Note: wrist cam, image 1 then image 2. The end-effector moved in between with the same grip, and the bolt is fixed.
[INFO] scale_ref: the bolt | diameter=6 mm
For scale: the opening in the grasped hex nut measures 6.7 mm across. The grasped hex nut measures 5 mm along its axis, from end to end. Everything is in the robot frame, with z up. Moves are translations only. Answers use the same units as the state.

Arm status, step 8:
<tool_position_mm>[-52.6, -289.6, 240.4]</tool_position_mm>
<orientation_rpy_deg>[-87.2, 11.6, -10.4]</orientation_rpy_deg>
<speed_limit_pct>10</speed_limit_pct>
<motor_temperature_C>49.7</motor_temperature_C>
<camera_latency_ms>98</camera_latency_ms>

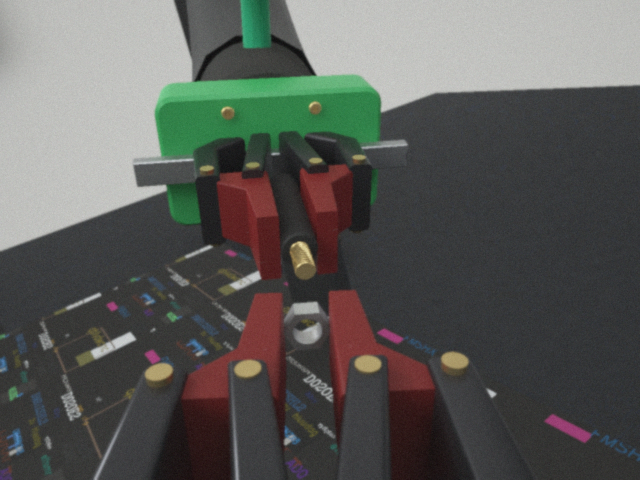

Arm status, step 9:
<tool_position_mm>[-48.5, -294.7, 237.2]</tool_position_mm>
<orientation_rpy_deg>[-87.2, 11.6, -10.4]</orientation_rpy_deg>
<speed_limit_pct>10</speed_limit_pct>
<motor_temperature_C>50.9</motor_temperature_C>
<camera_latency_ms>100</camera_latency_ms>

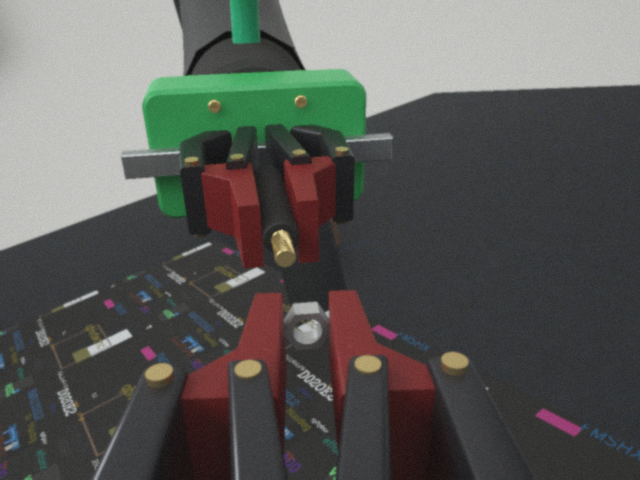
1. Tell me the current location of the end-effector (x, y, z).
[-48.5, -294.7, 237.2]
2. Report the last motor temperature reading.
50.9 C
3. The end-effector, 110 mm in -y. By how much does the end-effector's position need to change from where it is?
[0.0, -110.0, 0.0]
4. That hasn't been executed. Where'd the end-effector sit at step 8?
[-52.6, -289.6, 240.4]
